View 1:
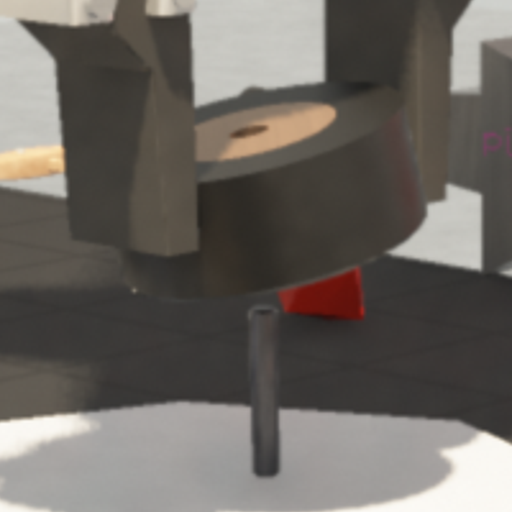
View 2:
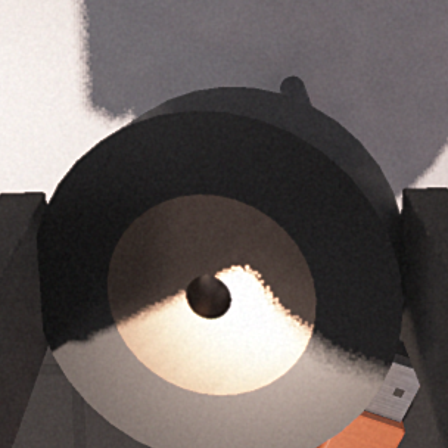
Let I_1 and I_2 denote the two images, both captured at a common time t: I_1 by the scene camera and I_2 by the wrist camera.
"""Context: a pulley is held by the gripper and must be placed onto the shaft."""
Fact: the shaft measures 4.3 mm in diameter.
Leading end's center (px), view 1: (277, 246)
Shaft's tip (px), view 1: (263, 307)
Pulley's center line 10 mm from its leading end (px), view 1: (261, 182)
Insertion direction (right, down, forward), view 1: [-0.02, 0.97, 0.23]
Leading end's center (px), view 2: (239, 248)
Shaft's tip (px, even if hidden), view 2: (305, 131)
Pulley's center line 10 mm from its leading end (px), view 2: (223, 274)
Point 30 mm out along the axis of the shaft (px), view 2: (330, 208)
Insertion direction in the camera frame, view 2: [0.00, -0.34, 0.94]
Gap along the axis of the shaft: 12.4 mm
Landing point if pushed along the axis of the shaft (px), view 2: (237, 213)
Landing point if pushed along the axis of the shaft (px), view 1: (279, 329)

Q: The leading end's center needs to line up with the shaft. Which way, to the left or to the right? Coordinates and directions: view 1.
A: Left

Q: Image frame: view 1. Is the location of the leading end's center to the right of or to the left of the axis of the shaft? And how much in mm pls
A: 2.3 mm right

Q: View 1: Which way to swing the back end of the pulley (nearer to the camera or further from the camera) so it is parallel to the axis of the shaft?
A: Further

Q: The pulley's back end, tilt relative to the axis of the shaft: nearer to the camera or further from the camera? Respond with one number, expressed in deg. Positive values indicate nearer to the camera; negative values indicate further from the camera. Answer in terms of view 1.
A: 6

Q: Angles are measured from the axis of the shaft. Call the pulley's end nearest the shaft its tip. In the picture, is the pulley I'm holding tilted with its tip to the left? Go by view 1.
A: No

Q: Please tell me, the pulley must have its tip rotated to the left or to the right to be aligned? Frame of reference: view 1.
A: To the left.

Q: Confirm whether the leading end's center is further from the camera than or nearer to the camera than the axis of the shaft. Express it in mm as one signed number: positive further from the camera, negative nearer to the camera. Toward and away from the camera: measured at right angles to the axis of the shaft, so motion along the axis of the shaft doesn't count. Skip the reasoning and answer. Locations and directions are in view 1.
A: -16.2

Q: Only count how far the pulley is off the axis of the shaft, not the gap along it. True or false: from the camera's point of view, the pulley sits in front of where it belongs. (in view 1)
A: True

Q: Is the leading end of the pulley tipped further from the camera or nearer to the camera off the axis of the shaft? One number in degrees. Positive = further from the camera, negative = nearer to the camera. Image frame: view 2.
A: 7

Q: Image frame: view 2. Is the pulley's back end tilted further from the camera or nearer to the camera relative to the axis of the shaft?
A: Nearer
